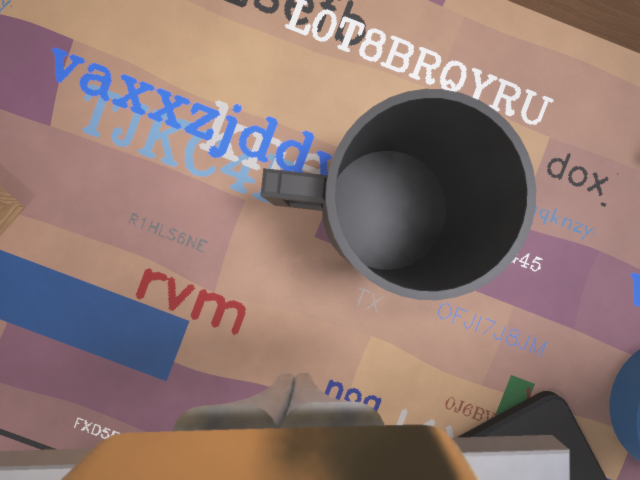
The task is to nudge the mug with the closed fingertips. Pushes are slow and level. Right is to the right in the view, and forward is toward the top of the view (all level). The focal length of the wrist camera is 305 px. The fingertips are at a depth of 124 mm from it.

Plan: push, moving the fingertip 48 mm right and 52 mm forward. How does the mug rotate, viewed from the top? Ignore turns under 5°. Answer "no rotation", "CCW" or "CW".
CCW

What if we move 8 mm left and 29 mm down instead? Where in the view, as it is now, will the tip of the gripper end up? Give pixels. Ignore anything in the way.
(284, 353)

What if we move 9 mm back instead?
(295, 403)
